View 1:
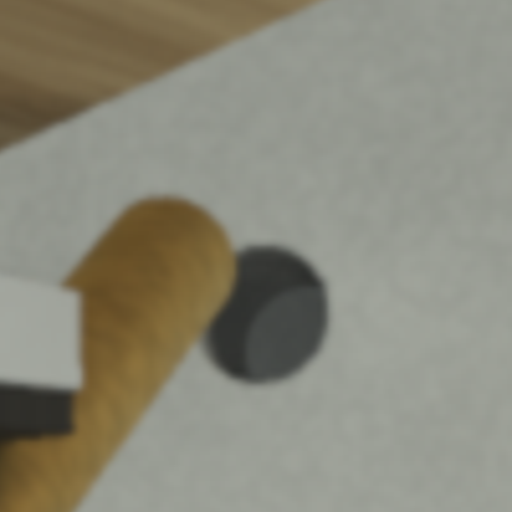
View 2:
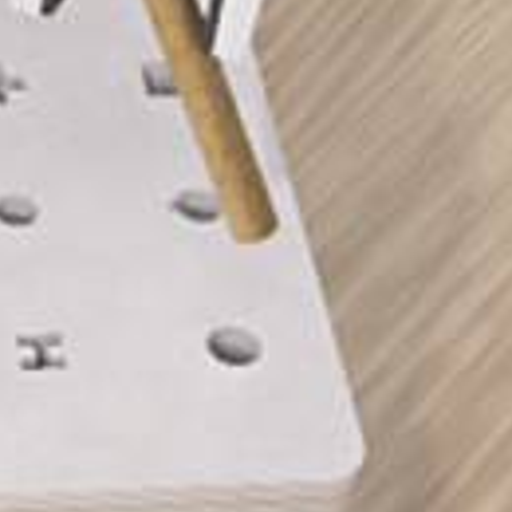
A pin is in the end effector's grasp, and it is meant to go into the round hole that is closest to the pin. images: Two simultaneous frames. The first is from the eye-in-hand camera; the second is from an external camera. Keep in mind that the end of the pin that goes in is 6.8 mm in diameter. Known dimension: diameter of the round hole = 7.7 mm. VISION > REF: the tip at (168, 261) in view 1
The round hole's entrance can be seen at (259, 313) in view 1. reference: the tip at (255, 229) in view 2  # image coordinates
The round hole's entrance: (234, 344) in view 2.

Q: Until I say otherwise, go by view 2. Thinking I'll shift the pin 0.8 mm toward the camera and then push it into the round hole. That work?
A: Not yet. Swing the pin's back end 26 degrees right and 7 degrees toward the camera, pivoting on its tip. Then make that move, and slide it straight in.

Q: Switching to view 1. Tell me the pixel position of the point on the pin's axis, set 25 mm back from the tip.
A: (25, 447)

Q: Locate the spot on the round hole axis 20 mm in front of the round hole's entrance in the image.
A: (193, 264)

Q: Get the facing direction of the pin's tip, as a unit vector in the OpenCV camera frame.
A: [0.29, -0.45, 0.85]

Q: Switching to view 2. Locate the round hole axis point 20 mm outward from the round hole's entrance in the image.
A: (253, 245)

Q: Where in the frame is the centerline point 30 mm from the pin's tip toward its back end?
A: (188, 49)

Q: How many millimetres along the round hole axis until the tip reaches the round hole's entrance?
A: 22.4 mm

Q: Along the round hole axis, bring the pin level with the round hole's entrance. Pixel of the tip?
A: (234, 340)

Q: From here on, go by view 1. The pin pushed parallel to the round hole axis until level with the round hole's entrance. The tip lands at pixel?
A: (245, 316)

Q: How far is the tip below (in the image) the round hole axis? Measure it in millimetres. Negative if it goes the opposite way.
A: 0.1
